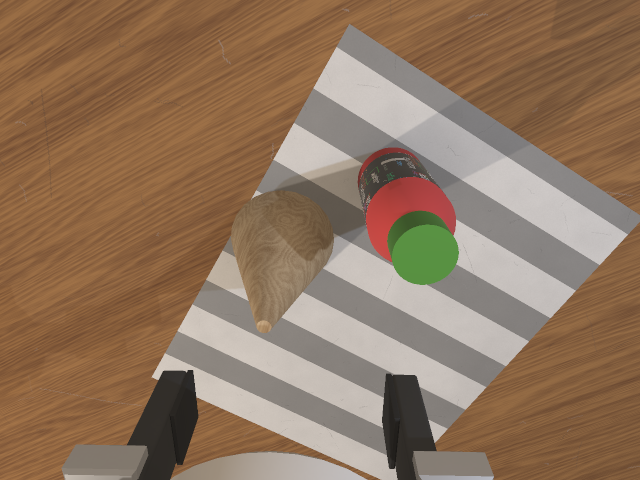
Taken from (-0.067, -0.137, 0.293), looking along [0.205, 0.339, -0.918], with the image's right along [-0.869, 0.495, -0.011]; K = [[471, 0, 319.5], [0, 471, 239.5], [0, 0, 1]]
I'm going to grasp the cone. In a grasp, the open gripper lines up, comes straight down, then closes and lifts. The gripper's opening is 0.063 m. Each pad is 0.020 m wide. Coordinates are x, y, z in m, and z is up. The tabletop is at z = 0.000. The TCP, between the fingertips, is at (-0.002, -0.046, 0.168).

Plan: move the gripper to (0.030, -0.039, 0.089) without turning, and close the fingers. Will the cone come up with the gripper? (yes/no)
yes

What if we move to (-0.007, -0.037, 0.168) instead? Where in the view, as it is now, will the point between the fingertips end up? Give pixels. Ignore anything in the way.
(317, 409)

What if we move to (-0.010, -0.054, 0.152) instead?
(299, 339)

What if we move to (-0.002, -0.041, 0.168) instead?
(297, 405)

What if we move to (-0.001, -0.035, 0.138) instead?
(308, 363)

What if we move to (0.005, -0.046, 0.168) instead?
(271, 403)

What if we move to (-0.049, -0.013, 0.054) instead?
(406, 262)
